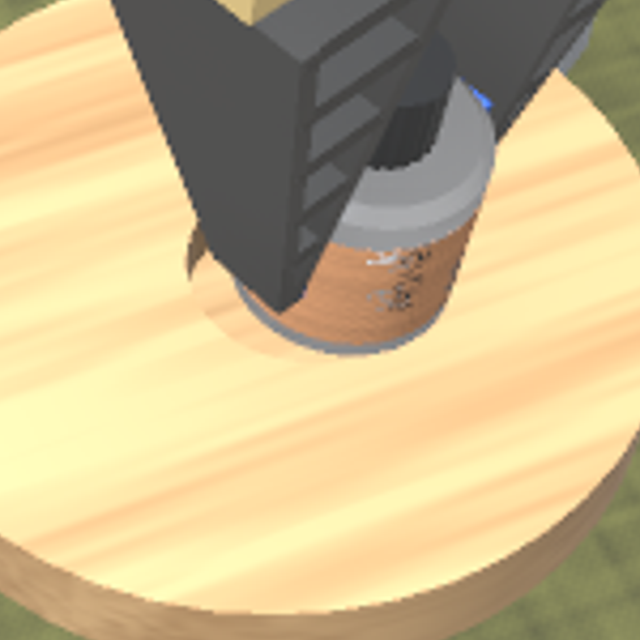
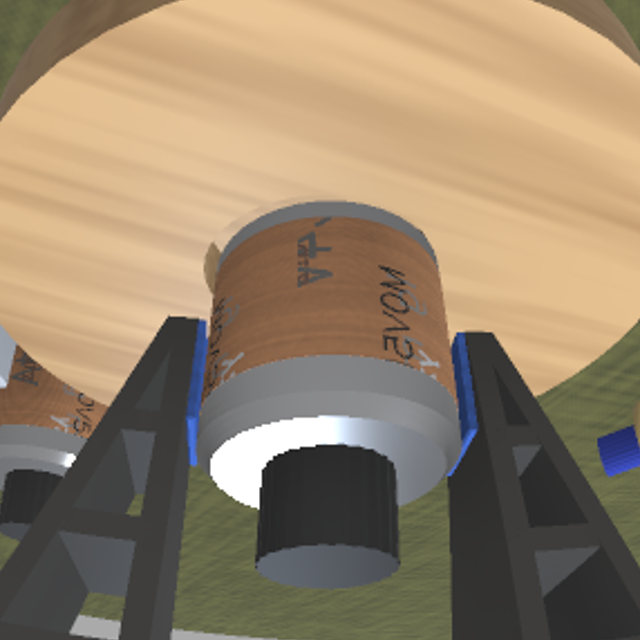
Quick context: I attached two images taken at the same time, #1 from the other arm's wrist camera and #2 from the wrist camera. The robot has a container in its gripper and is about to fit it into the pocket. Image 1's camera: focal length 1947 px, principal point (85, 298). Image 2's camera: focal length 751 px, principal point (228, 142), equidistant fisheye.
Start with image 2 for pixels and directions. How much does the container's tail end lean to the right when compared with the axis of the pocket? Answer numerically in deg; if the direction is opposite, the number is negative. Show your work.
Leading end at (327, 271)
30 mm back along its center line: (328, 457)
If it were straight, that would be at (336, 464)
The difference has a component of 7.9 px to the left
At about 8.28 px/mm, that's 7.9 / 8.28 = 1.0 mm
Its tail end leans asin(1.0 / 30) = 2° that way, so its leading end points to the right
Answer: -2
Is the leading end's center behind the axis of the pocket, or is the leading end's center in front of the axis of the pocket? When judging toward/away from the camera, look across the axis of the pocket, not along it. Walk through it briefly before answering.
Image 2: leading end at (327, 271), pocket at (318, 272)
Image 1: leading end at (338, 271), pocket at (307, 263)
Let g be the gap along the axis, d the offset away from image 2's camera, and s the offset to the right in image 2
s ≈ 1.3 mm
In image 2 it looks -0.2 mm out along the axis: 0.8 g + 0.6 d = -0.2
In image 1 it looks 4.4 mm across the axis (right is positive): -0.85 d - 0.52 s = 4.4
Solving: g = 4.2 mm, d = -6.0 mm
Answer: in front
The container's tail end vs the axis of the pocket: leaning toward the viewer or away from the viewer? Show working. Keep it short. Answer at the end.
Leading end at (327, 271)
30 mm back along its center line: (328, 457)
If it were straight, that would be at (336, 464)
The difference has a component of 7.0 px toward the viewer
At about 3.09 px/mm, that's 7.0 / 3.09 = 2.3 mm
Its tail end leans asin(2.3 / 30) = 4° that way, so its leading end points away from the viewer
Answer: toward
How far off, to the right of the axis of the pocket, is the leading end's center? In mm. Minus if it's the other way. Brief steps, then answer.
Leading end at (327, 271), pocket at (318, 272)
Gap along the axis ≈ 4.3 mm
Pushed straight in, it lands at (325, 248)
Its miss has a component of 8.8 px to the right
Scale that way ≈ 6.59 px/mm
Offset = 8.8 / 6.59 = 1.3 mm
Answer: 1.3
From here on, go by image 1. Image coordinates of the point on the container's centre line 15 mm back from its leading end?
(355, 206)
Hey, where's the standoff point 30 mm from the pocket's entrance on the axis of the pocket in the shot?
(321, 124)
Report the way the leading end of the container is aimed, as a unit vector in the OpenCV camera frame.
[-0.05, 0.58, 0.81]
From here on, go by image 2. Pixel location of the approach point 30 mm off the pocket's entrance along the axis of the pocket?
(325, 452)
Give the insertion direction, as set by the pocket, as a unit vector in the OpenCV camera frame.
[0.04, -0.68, 0.73]
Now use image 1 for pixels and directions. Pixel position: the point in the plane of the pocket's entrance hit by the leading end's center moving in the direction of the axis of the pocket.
(336, 289)
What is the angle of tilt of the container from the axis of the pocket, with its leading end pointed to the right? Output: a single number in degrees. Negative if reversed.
-5
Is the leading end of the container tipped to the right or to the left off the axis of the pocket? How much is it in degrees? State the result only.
5° left
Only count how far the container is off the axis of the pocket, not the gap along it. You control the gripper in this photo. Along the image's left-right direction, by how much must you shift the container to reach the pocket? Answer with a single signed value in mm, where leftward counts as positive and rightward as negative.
+4.5 mm
